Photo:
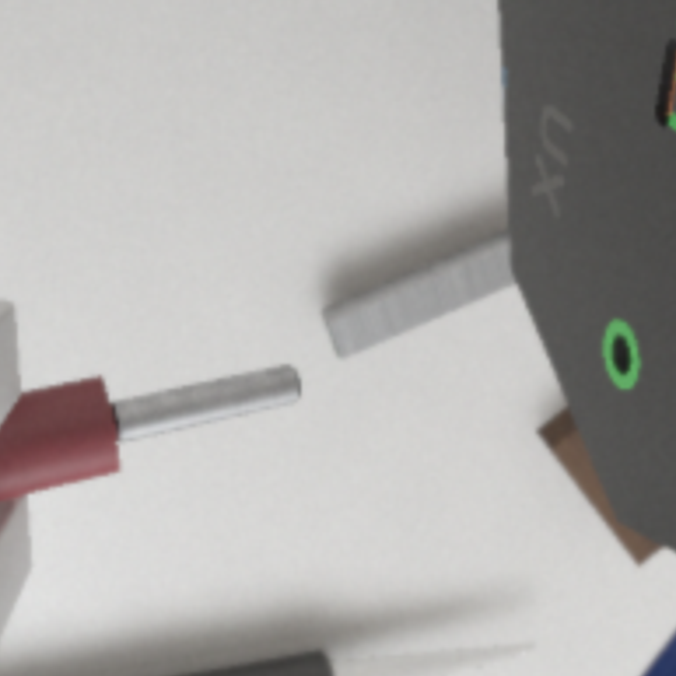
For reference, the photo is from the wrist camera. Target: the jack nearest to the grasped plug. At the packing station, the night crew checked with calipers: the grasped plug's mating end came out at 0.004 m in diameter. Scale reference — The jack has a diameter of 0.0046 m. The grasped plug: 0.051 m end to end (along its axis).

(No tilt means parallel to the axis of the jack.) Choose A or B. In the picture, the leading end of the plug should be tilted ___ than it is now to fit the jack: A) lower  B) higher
A

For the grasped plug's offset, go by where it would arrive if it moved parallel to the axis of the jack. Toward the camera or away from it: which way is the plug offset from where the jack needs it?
Away

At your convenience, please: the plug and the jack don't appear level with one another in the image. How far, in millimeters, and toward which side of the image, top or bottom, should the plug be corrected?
Toward the bottom, 1.3 mm

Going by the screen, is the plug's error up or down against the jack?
The error is up on the screen.
